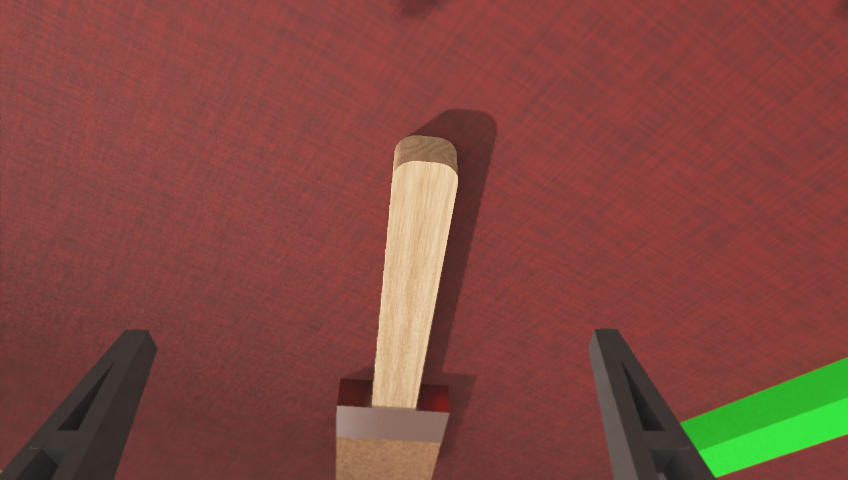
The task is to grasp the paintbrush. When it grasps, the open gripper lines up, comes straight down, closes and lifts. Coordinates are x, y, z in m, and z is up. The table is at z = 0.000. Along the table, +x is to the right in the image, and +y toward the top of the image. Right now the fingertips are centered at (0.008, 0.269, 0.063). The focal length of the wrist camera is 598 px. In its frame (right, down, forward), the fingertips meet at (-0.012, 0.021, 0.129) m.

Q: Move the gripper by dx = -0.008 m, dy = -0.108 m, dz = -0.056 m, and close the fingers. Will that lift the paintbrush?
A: Yes.
